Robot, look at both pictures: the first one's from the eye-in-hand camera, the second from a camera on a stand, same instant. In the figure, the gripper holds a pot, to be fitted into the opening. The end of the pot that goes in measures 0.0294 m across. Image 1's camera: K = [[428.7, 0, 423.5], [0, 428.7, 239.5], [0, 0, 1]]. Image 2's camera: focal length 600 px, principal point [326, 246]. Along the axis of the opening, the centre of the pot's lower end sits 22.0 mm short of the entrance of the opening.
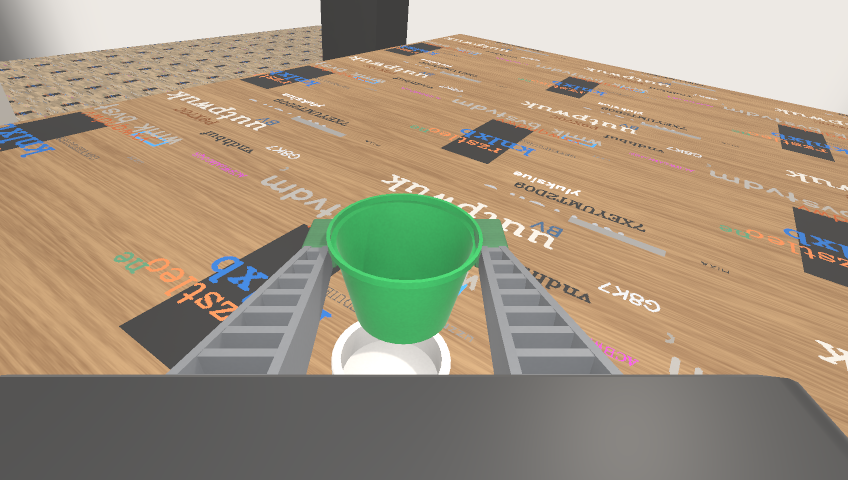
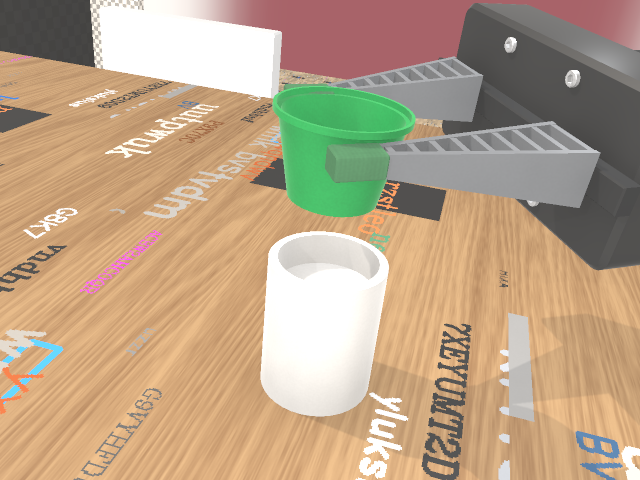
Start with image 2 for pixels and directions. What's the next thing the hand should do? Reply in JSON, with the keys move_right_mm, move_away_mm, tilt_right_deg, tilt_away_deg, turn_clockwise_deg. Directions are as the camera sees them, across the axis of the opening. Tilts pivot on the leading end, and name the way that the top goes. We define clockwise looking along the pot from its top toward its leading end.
{"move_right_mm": 1.4, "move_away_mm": -2.0, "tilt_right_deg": -1, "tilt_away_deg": 2, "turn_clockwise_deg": 0}
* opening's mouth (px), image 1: [391, 355]
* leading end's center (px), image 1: [403, 307]
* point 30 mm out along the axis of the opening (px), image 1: [396, 289]
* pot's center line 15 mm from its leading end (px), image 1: [404, 271]
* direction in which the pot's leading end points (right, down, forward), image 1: [-0.05, 0.81, 0.58]
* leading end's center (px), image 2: [332, 195]
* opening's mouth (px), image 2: [329, 258]
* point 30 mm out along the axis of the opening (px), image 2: [339, 175]
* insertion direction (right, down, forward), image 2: [-0.10, 0.88, 0.47]
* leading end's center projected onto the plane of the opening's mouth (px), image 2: [325, 255]
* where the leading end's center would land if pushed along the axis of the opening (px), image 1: [399, 354]
